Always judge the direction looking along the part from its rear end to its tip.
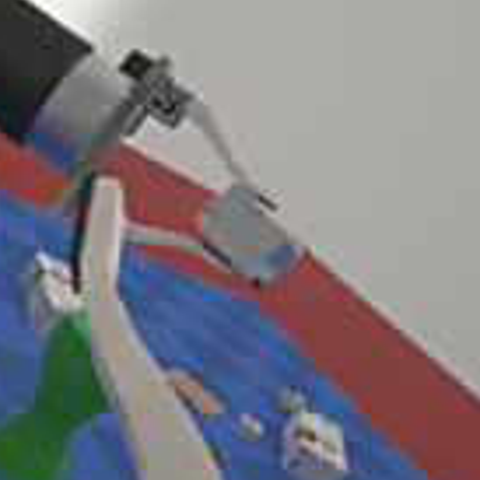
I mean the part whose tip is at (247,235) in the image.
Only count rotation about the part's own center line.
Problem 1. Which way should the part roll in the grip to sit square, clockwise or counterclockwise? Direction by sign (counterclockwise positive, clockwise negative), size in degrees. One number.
-13

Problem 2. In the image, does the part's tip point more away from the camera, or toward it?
Toward
